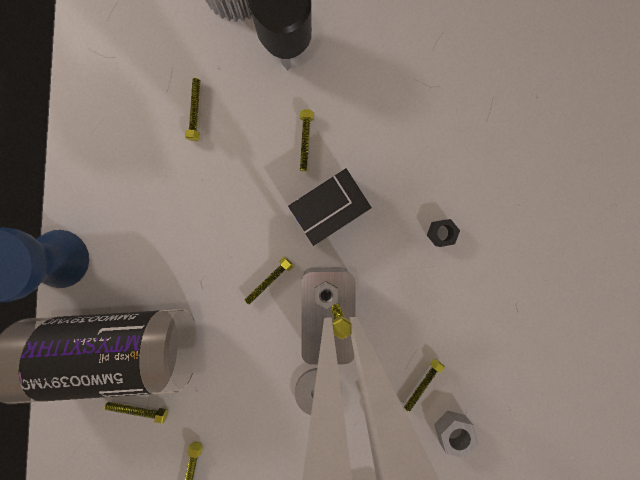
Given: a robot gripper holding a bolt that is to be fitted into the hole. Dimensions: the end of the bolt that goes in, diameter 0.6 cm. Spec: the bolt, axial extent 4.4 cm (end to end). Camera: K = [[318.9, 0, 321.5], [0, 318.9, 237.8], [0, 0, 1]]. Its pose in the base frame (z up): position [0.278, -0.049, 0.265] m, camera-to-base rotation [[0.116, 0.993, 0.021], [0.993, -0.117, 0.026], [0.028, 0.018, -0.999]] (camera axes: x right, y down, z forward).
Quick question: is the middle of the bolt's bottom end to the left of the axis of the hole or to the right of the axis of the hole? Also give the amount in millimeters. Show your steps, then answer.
Tip at (335, 308), hole at (326, 295)
Gap along the axis ≈ 10.8 mm
Pushed straight in, it lands at (334, 304)
Its miss has a component of 8.7 px to the right
Scale that way ≈ 1.49 px/mm
Offset = 8.7 / 1.49 = 5.8 mm
So: Right, 5.8 mm
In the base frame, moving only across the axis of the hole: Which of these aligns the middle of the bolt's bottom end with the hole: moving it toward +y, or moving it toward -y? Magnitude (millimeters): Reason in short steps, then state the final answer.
Move to the right ≈ -5.8 mm, along [0.12, 0.99, 0.00]
Move toward the bottom of the picture ≈ -6.0 mm, along [0.99, -0.12, 0.00]
y: -5.8 × 0.99 + -6.0 × -0.12 = -5.0 mm
So: -y, 5.0 mm
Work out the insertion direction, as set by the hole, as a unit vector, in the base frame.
[0.00, 0.00, -1.00]
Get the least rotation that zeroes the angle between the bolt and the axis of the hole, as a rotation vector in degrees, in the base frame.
[0, 0, 0]
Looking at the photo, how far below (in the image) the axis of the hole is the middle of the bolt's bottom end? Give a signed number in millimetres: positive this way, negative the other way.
6.0
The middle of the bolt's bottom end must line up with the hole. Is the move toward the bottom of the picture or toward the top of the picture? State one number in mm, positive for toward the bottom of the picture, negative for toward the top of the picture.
-6.0
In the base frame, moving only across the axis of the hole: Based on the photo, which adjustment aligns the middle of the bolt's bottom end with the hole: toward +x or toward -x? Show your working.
Move to the right ≈ -5.8 mm, along [0.12, 0.99, 0.00]
Move toward the bottom of the picture ≈ -6.0 mm, along [0.99, -0.12, 0.00]
x: -5.8 × 0.12 + -6.0 × 0.99 = -6.6 mm
So: -x
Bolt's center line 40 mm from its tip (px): (341, 326)
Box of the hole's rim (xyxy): [320, 290, 331, 301]
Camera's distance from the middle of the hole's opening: 21.7 cm
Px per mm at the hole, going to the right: 1.5
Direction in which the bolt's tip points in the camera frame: [-0.03, -0.02, 1.00]
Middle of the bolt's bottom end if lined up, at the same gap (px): (326, 298)
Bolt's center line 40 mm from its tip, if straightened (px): (341, 326)
